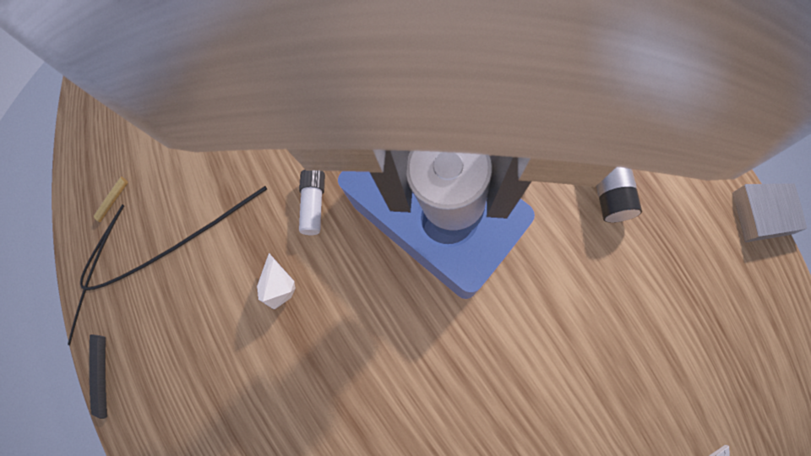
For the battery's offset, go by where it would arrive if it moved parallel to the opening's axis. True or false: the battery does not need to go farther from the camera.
False
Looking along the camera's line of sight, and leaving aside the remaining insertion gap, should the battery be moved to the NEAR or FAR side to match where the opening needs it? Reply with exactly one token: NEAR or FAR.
FAR
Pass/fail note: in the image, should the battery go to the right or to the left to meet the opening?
To the left
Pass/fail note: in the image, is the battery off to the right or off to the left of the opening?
Off to the right
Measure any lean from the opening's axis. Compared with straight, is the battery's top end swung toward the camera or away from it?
The top end is swung toward the camera.
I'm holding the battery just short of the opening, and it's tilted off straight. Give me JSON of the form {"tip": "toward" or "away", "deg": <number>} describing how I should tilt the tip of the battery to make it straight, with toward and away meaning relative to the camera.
{"tip": "toward", "deg": 7}
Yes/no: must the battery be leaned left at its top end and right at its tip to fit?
no
